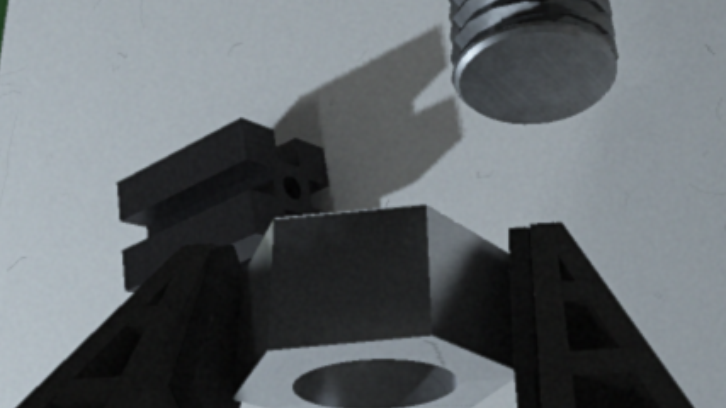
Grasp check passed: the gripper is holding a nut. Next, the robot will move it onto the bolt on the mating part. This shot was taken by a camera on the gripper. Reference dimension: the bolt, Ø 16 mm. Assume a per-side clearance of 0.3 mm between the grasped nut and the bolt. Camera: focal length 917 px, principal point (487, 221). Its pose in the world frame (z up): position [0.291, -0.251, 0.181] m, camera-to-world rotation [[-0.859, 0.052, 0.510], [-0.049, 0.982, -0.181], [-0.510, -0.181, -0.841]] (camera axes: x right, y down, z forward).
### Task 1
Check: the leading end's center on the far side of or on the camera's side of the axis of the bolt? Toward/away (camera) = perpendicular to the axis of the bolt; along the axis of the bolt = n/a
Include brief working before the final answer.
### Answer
Leading end at (374, 264), bolt at (536, 81)
Gap along the axis ≈ 9.0 mm
Pushed straight on, it lands at (375, 192)
Its miss has a component of 104.0 px away from the camera
Scale that way ≈ 5.2 px/mm
Offset = 104.0 / 5.2 = 20.0 mm
Final answer: far side

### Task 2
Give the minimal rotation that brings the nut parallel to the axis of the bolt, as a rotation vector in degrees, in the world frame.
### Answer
[0, 0, -1]

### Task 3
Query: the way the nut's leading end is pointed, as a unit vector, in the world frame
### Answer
[0.25, -0.95, -0.20]

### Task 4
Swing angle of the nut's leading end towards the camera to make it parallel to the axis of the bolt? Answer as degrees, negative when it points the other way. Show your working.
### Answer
Leading end at (374, 264)
10 mm back along its center line: (375, 352)
If it were straight, that would be at (374, 353)
The difference has a component of 0.2 px towards the camera
At about 3.34 px/mm, that's 0.2 / 3.34 = 0.1 mm
Its back end leans asin(0.1 / 10) = 1° that way, so its leading end points away from the camera
Final answer: 1

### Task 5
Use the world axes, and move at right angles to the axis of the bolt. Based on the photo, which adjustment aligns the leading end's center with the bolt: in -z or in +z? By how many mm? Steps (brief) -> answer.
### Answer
Move right ≈ 16.9 mm, along [-0.84, -0.09, -0.54]
Move away from the camera ≈ -20.0 mm, along [0.49, 0.29, -0.82]
z: 16.9 × -0.54 + -20.0 × -0.82 = 7.3 mm
Final answer: 7.3 mm +z

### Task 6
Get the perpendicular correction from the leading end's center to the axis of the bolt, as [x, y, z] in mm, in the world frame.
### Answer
[-24.0, -7.4, 7.4]

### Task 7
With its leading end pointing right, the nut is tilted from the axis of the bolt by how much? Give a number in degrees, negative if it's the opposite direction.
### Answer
-1

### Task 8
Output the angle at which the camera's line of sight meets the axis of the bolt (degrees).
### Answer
54

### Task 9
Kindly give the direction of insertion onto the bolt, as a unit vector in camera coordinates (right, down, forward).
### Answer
[-0.05, -0.89, 0.46]

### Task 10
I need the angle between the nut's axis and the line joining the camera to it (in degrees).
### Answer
65

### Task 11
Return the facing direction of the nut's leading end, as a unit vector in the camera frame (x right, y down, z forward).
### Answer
[-0.07, -0.88, 0.46]

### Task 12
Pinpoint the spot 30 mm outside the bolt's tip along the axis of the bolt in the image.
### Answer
(564, 392)
